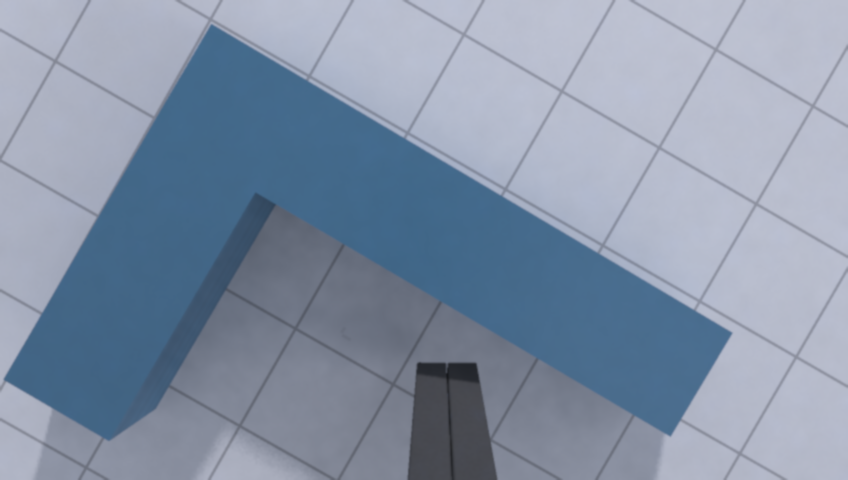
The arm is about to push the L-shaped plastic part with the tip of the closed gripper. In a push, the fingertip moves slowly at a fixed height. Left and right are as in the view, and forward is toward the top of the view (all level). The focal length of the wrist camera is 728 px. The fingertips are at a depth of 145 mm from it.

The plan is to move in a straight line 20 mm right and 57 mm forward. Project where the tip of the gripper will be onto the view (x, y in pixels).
[546, 96]

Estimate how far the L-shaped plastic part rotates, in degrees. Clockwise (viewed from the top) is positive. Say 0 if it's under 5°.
-44
